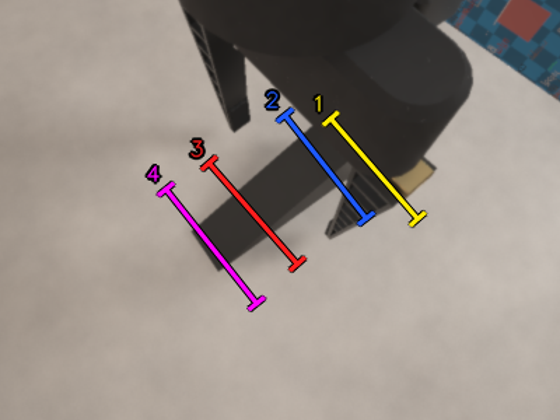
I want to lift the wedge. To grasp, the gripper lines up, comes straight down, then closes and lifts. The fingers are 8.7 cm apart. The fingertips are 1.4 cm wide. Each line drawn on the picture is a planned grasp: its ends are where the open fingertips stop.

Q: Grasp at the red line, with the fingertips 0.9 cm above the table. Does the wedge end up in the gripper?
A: Yes
